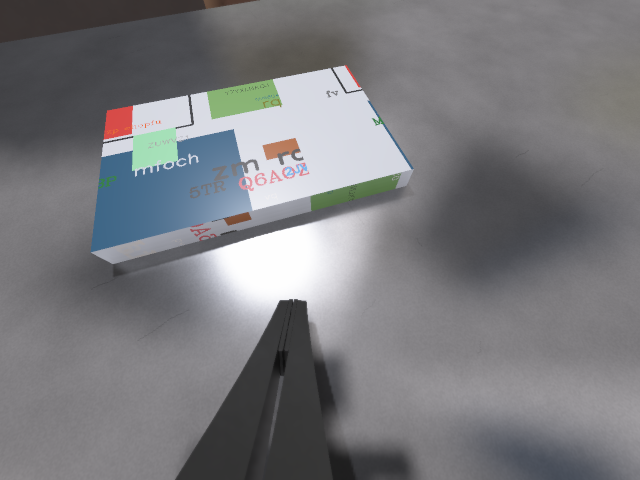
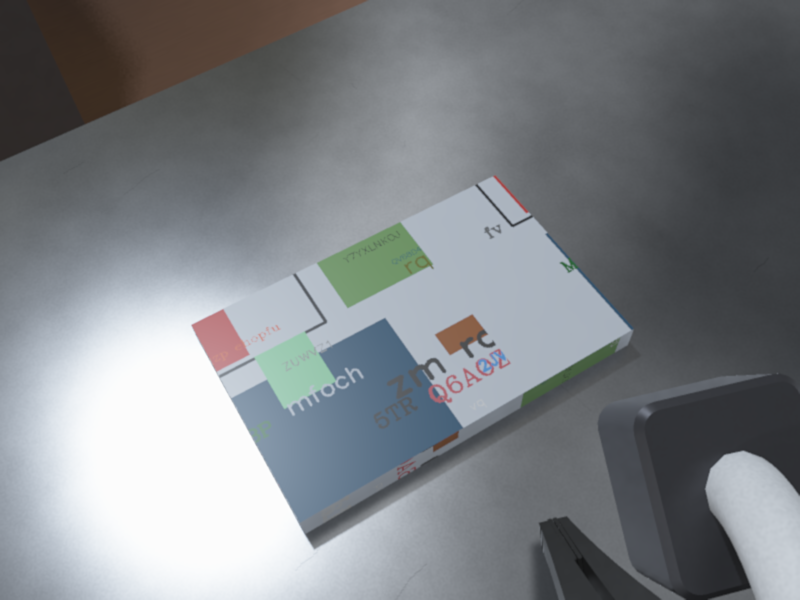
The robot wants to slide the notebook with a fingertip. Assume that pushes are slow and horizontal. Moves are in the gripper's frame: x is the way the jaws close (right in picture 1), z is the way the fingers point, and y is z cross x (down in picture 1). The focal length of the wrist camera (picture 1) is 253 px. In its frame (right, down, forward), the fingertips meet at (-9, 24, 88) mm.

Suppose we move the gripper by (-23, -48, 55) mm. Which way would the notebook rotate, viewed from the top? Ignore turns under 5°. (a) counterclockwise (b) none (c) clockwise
b

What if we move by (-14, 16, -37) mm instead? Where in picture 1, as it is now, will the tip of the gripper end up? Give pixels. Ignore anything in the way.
(220, 463)

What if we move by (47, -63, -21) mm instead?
(532, 92)
